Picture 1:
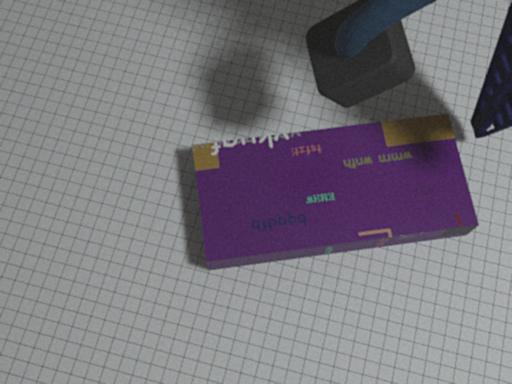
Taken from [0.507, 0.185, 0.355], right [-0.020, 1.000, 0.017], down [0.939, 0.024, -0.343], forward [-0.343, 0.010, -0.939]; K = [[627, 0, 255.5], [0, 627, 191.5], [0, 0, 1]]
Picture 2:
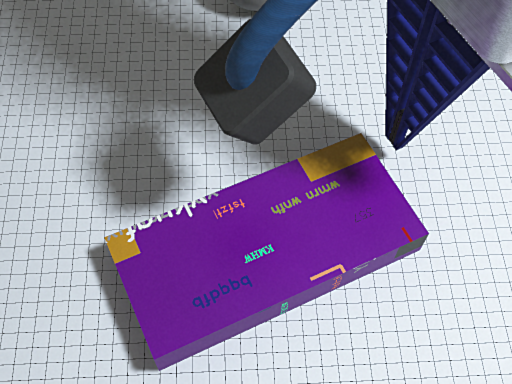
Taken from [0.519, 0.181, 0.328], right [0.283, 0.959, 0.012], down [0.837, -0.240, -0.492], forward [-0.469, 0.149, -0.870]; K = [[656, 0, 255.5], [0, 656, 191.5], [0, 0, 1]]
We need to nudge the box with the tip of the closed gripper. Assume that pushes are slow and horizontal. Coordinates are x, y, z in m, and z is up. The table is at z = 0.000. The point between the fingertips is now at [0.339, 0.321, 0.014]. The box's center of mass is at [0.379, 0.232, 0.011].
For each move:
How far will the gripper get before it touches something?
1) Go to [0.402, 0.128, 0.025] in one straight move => About 0.015 m
